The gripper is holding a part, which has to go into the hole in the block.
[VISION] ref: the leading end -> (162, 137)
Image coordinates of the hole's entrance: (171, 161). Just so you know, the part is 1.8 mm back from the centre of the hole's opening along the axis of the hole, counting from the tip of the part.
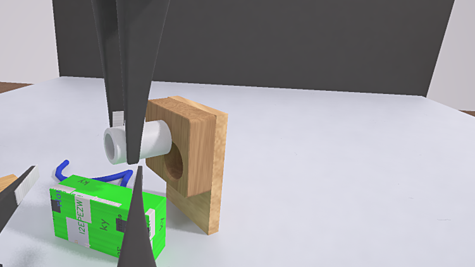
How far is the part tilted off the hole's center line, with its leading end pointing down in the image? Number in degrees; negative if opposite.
0
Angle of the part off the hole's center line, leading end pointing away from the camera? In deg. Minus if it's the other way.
0
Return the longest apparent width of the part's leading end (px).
34
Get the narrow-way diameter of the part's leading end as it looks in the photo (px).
16
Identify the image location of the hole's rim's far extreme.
(162, 162)
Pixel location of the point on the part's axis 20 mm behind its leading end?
(140, 141)
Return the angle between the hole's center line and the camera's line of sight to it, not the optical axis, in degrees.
61
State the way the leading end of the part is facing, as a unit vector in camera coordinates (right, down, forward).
[0.86, -0.15, 0.48]
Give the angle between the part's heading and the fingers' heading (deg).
93
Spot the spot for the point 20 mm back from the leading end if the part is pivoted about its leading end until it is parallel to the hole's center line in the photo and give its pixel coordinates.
(140, 141)
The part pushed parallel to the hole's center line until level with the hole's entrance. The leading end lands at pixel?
(164, 136)
